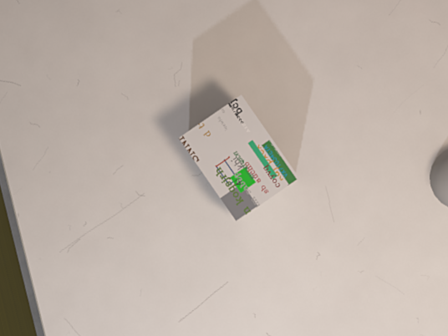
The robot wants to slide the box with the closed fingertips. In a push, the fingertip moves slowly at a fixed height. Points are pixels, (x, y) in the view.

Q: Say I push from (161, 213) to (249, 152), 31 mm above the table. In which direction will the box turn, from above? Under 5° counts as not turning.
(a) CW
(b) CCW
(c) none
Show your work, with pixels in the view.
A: In the view, it goes mostly right.
The center of mass is at (239, 161).
The push's line passes through the center of mass.
Pushing right, through the center of mass, slides it with almost no turn.
Answer: c
